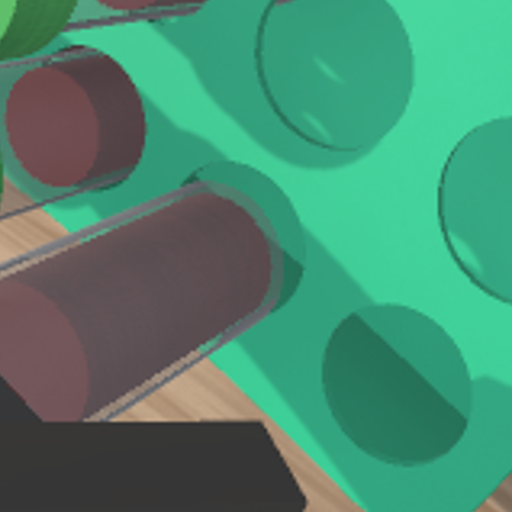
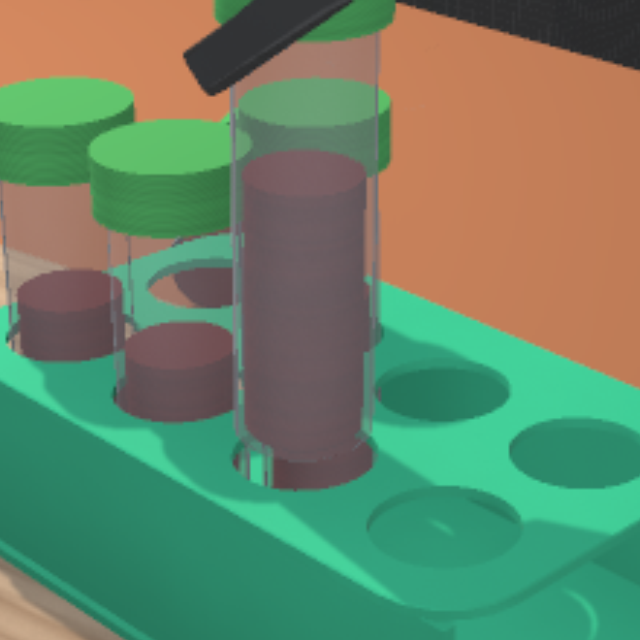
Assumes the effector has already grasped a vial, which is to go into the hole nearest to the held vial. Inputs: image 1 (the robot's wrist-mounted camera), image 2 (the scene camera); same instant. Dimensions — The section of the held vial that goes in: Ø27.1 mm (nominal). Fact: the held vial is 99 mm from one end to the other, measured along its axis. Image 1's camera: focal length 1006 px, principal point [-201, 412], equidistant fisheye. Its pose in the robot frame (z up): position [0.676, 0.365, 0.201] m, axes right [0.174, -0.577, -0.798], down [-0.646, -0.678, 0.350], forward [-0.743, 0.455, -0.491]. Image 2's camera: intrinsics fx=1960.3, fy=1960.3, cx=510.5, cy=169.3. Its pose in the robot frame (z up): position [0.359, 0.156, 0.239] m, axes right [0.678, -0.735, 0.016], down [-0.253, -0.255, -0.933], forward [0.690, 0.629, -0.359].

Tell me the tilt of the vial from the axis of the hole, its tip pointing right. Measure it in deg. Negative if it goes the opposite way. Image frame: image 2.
-1

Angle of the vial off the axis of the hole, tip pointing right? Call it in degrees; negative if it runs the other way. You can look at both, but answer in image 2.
-1

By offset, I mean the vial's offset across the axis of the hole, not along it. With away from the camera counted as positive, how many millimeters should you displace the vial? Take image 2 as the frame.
1.2 mm

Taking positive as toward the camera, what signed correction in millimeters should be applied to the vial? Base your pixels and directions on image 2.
-1.2 mm

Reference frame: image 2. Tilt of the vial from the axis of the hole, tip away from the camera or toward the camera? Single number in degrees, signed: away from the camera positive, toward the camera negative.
1

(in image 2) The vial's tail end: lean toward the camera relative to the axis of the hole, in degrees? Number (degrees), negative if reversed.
1
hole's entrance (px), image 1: [234, 241]
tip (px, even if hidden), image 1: [218, 255]
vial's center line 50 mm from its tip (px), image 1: [43, 349]
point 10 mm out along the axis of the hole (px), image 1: [206, 254]
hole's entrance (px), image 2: [305, 453]
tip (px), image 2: [303, 429]
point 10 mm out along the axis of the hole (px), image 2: [304, 408]
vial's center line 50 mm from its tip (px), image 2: [304, 195]
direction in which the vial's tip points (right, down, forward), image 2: [-0.04, 0.92, 0.38]
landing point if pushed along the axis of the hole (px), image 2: [304, 456]
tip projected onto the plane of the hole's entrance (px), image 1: [235, 247]
